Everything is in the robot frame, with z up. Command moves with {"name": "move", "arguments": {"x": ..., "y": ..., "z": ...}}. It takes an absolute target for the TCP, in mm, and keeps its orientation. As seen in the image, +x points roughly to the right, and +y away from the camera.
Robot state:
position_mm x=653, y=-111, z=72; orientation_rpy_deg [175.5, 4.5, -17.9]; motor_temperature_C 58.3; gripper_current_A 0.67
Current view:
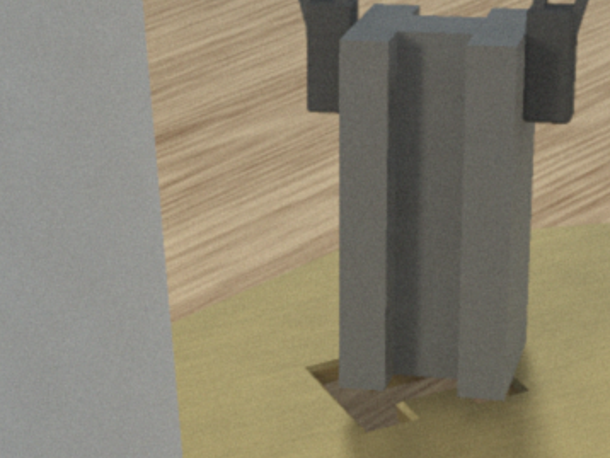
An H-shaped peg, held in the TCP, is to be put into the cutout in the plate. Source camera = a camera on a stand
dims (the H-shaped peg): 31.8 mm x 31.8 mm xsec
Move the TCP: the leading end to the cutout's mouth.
{"name": "move", "arguments": {"x": 649, "y": -111, "z": 69}}
